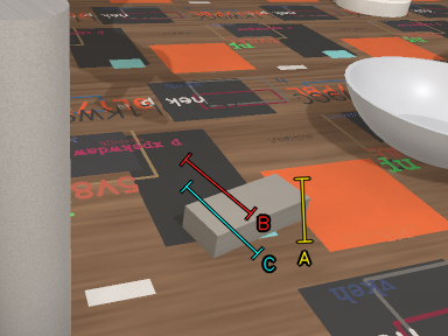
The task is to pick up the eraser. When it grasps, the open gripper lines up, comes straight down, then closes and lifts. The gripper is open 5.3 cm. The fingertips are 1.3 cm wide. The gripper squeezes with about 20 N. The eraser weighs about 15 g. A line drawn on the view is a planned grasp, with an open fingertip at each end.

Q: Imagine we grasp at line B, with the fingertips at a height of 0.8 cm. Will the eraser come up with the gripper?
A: No
